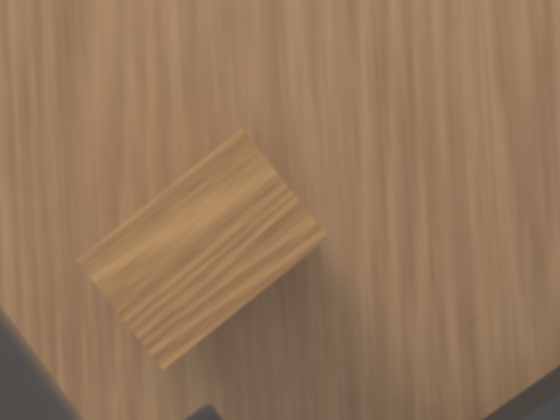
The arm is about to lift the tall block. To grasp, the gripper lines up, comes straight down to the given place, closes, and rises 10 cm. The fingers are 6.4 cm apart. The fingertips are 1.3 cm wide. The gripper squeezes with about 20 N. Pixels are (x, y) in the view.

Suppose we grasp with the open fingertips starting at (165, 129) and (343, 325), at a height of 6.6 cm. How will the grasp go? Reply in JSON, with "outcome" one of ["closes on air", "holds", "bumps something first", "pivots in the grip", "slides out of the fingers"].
{"outcome": "holds"}
